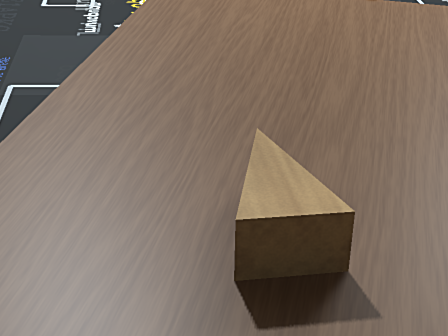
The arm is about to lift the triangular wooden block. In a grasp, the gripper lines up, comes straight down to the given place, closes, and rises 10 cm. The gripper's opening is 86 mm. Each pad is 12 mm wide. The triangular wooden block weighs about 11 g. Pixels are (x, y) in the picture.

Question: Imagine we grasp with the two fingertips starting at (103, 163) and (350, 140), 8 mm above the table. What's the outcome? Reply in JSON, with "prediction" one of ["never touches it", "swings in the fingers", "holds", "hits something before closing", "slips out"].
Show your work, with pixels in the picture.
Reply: Way in: clear.
Between the pads: nothing. They close 3 mm to the side of it.
Answer: {"prediction": "never touches it"}
